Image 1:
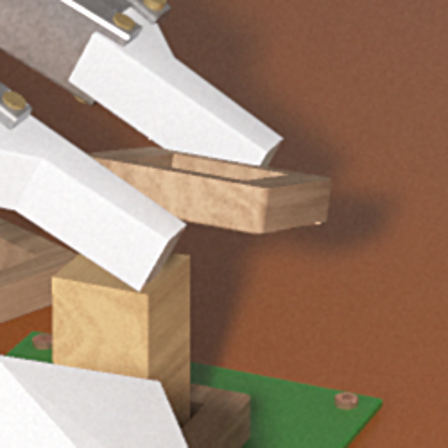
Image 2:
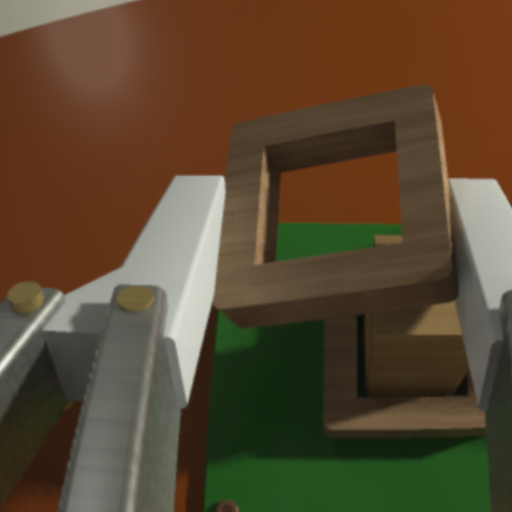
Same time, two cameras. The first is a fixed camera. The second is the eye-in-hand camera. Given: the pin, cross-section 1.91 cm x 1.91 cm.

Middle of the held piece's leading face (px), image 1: x=202, y=211
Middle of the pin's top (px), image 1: x=121, y=266
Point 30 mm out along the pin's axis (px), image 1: x=120, y=113
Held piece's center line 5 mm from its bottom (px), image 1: x=205, y=184
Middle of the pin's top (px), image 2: x=430, y=283
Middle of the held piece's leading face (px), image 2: x=341, y=216
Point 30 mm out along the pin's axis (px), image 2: x=459, y=186
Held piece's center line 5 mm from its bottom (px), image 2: x=333, y=201
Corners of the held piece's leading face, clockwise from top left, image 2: x=249, y=150, x=440, y=113, x=461, y=301, x=234, y=330
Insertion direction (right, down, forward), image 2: [-0.03, 0.52, 0.86]
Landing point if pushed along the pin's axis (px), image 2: x=341, y=235
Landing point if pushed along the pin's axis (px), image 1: x=201, y=244

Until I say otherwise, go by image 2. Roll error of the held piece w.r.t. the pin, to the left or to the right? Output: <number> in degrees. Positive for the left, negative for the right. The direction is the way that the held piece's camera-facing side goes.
-1

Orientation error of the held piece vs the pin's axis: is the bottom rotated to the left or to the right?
Right

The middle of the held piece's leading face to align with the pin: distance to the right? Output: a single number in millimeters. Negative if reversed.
17

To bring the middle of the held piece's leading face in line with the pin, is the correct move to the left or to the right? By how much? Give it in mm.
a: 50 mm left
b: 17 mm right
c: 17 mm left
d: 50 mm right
b

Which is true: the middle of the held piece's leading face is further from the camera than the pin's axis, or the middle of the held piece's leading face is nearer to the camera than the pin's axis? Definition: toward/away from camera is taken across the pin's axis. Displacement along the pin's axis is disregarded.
Further

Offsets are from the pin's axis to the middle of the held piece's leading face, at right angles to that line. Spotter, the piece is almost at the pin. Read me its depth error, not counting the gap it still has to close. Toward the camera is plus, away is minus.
-7 mm
